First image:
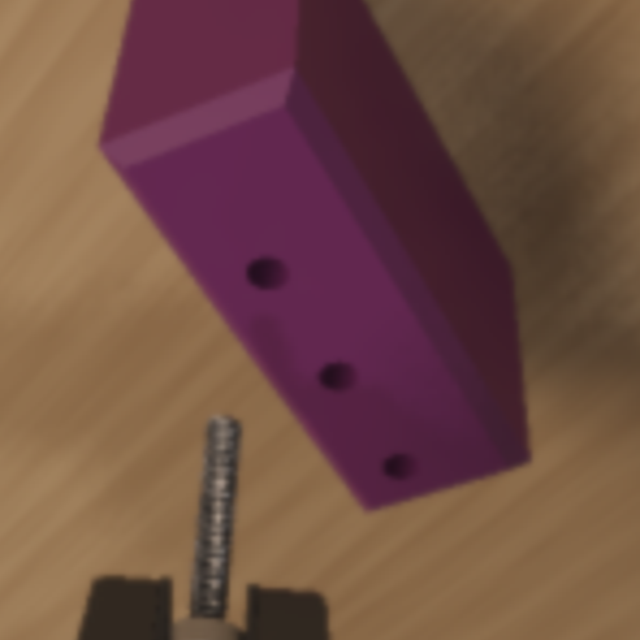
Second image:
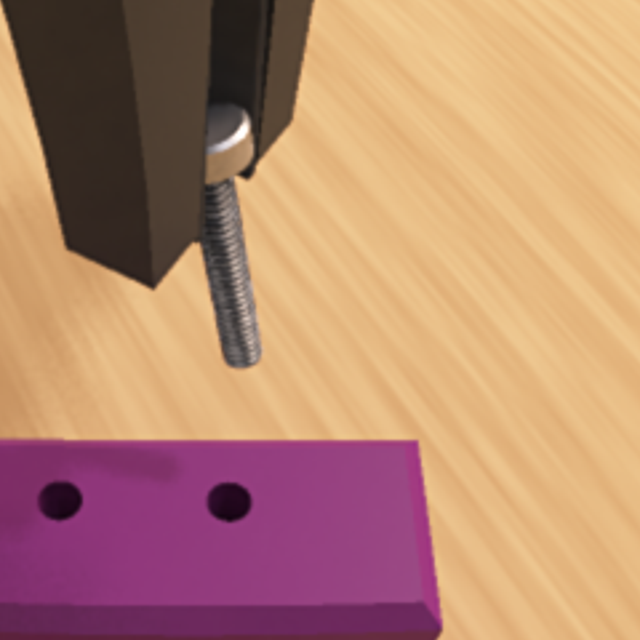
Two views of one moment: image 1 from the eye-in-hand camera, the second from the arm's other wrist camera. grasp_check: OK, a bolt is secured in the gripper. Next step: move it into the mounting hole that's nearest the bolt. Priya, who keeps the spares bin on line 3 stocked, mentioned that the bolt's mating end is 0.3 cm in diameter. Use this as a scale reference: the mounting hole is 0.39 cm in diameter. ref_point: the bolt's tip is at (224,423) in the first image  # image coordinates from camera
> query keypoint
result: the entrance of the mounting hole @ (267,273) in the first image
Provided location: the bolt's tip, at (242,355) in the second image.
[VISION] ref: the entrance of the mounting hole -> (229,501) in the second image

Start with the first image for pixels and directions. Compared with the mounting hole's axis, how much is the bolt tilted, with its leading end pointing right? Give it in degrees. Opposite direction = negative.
0

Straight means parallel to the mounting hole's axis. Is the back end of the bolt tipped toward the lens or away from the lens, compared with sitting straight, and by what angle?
Away from the lens, 11°

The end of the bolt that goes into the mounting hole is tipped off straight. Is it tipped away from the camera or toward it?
toward

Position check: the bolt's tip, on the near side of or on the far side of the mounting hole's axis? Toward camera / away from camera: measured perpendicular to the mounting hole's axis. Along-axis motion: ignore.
far side

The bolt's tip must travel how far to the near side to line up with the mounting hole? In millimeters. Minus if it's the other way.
1
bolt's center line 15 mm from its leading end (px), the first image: (209,593)
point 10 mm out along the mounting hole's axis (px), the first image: (261,354)
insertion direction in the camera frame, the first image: [0.04, -0.63, 0.78]
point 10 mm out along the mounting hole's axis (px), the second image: (233,438)
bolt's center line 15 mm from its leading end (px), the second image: (214,195)
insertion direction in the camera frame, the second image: [-0.04, 0.62, 0.78]
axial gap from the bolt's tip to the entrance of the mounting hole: 17 mm
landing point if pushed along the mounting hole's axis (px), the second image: (233,474)
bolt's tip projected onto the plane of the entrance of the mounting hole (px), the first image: (238,280)
